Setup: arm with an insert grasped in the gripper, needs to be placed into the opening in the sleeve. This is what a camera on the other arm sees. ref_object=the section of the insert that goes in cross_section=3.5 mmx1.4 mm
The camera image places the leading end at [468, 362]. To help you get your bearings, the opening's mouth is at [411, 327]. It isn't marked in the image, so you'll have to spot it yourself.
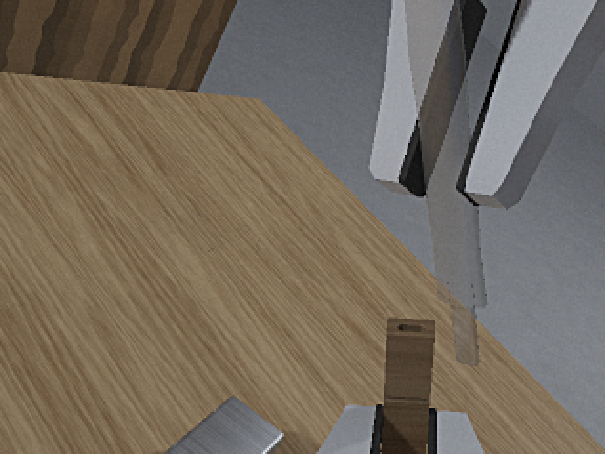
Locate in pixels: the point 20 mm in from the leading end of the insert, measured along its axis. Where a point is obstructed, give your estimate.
[454, 231]

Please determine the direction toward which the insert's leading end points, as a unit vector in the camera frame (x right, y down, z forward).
[0.13, 0.88, 0.46]

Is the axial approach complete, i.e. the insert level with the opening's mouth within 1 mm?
yes

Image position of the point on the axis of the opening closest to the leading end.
[411, 325]

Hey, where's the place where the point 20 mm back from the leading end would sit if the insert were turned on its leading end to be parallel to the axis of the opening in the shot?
[481, 230]

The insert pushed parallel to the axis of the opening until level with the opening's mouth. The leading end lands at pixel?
[468, 364]

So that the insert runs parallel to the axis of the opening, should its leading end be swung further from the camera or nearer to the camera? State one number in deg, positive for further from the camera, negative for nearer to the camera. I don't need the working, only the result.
-1.4

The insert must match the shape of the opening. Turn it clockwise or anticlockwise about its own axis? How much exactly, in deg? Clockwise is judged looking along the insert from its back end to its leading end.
Hard to tell from this view: probably between 7.0 degrees anticlockwise and 42.0 degrees anticlockwise. A closer look or another angle would help.

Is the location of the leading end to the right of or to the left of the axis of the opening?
right

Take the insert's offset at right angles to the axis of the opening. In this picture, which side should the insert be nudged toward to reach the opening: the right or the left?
It should be nudged toward the left.

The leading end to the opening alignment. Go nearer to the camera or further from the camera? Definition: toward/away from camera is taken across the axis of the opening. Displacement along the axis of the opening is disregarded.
further

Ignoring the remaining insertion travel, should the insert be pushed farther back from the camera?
Yes.

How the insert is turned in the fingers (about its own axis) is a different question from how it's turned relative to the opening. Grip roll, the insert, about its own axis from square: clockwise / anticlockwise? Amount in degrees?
Hard to tell from this view: somewhere between 15.0 degrees clockwise and 20.0 degrees anticlockwise. A closer look or another angle would help.
